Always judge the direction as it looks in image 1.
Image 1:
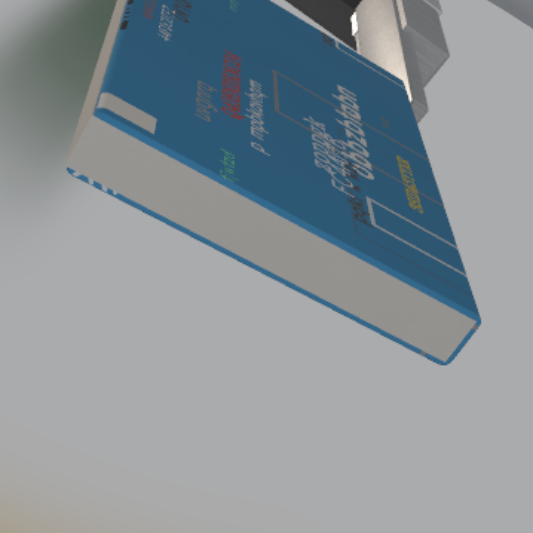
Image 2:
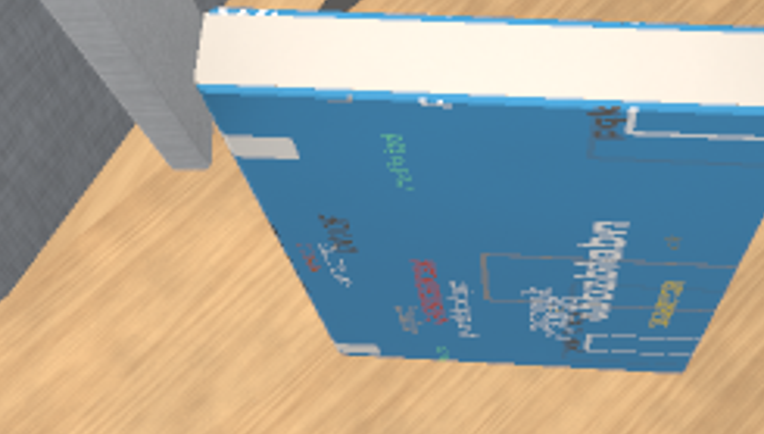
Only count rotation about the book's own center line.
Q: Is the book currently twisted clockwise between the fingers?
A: no
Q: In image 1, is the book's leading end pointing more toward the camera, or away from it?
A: toward
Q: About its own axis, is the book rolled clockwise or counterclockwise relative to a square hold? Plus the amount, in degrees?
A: 4.4° counterclockwise
